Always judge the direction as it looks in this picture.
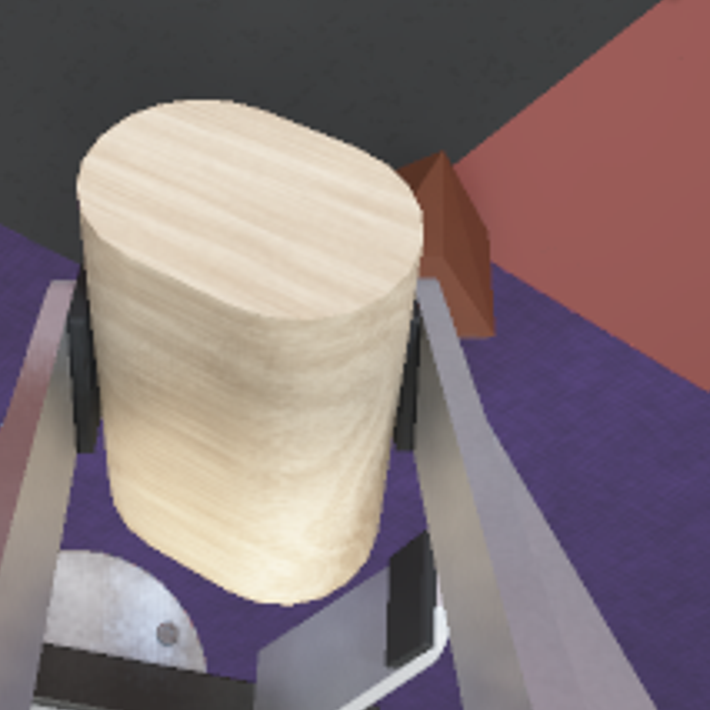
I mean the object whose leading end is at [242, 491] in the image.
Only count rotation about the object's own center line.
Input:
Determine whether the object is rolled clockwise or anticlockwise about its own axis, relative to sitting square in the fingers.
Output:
clockwise

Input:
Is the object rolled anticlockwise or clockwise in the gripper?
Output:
clockwise
